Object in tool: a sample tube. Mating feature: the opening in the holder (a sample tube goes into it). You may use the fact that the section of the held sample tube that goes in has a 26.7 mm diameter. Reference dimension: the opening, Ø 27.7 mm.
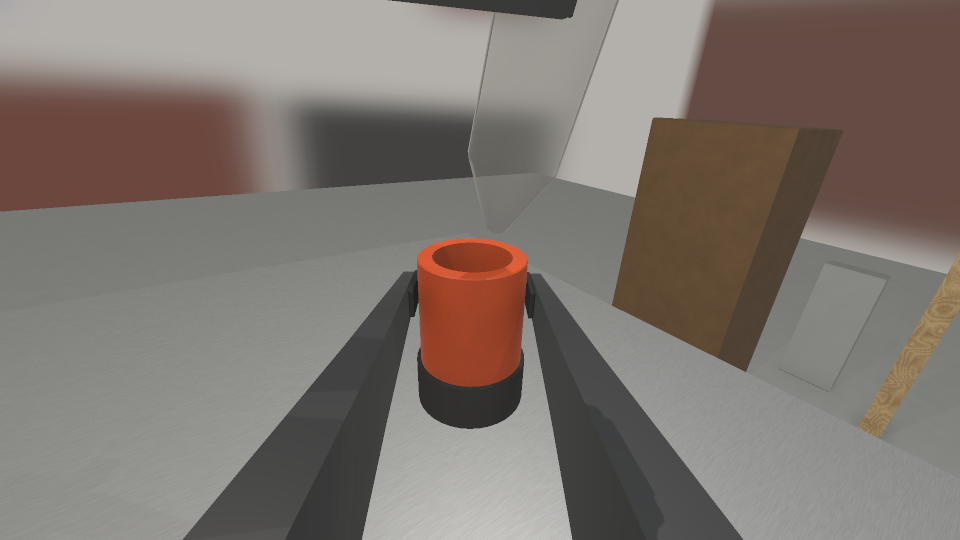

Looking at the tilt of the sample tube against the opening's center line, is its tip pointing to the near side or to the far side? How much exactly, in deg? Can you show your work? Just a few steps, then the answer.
If it were straight, the sample tube would be seen about 73° from end-on
It's seen about 56° from end-on
Its rear end leans 73 - 56 = 17° to the near side, so its tip points to the far side
Answer: Far side, 17 deg
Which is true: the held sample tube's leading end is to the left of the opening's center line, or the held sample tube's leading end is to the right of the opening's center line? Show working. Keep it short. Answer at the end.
Tip at (495, 227), opening at (472, 256)
Gap along the axis ≈ 10.9 mm
Pushed straight in, it lands at (494, 257)
Its miss has a component of 21.6 px right
Scale that way ≈ 2.92 px/mm
Offset = 21.6 / 2.92 = 7.4 mm
Answer: Right
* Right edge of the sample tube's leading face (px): (505, 228)
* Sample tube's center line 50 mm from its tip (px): (538, 63)
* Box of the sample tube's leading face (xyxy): [485, 221, 505, 233]
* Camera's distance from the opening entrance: 13.4 cm
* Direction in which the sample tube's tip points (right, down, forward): [-0.19, 0.73, 0.65]
